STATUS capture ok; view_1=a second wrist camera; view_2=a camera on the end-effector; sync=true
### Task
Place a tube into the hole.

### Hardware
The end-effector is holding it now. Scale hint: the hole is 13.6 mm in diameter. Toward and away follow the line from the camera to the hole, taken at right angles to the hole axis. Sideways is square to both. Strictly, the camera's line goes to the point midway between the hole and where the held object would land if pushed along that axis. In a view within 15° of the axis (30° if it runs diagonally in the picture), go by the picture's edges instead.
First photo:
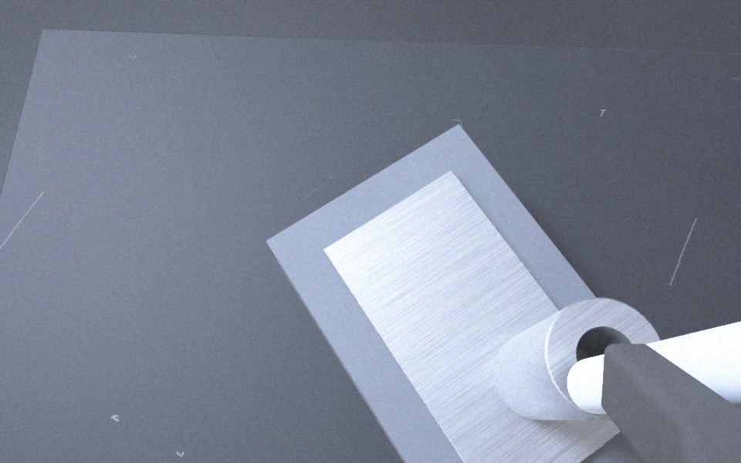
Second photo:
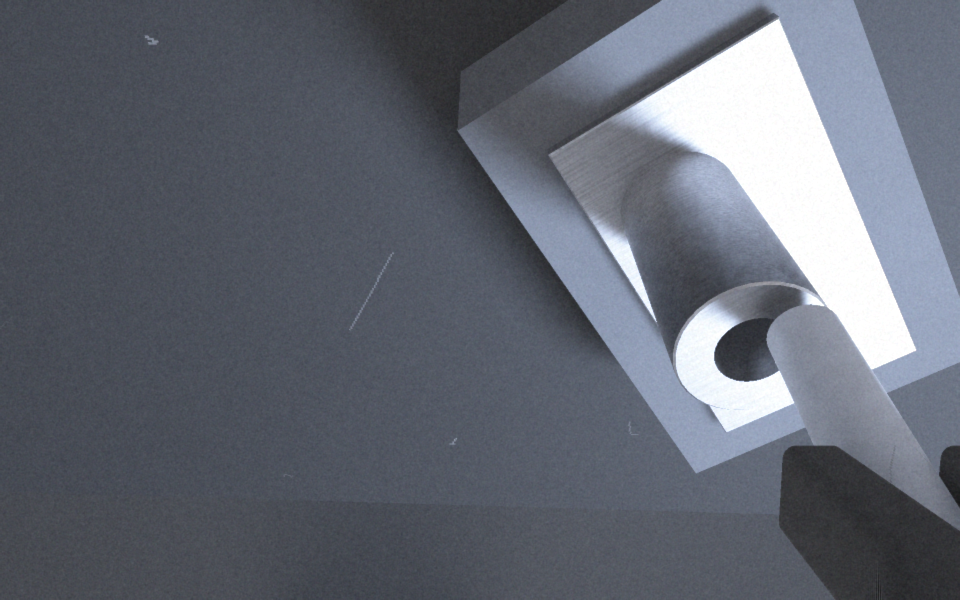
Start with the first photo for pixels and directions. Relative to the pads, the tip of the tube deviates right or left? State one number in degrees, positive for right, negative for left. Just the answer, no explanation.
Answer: -3
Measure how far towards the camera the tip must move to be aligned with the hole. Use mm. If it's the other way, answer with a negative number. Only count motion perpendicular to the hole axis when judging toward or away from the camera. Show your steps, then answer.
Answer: The first photo: tip at (593, 385), hole at (606, 356)
The second photo: tip at (803, 334), hole at (754, 350)
Let g be the gap along the axis, d the offset away from the first photo's camera, and s the offset downward in the first photo
s ≈ 5.4 mm
In the first photo it looks -4.5 mm out along the axis: 0.39 g + 0.92 d - 0.05 s = -4.5
In the second photo it looks 0.8 mm out along the axis: 0.66 g - 0.26 d - 0.7 s = 0.8
Solving: g = 4.4 mm, d = -6.5 mm
Answer: -6.5
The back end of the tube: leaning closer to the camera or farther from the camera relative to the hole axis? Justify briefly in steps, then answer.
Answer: Tip at (593, 385)
30 mm back along its center line: (671, 375)
If it were straight, that would be at (662, 375)
The difference has a component of 8.8 px farther from the camera
At about 5.9 px/mm, that's 8.8 / 5.9 = 1.5 mm
Its back end leans asin(1.5 / 30) = 3° that way, so its tip points closer to the camera
Answer: Farther
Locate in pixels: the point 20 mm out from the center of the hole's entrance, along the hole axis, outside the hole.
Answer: (647, 345)
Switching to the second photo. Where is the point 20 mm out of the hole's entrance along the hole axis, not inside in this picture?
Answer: (796, 432)
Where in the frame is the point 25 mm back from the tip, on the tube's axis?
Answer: (863, 444)
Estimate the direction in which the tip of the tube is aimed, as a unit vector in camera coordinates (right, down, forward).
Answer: [0.05, -0.55, 0.83]
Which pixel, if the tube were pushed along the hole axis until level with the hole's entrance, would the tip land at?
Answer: (794, 318)
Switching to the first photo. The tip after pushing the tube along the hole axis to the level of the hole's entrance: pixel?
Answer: (586, 386)
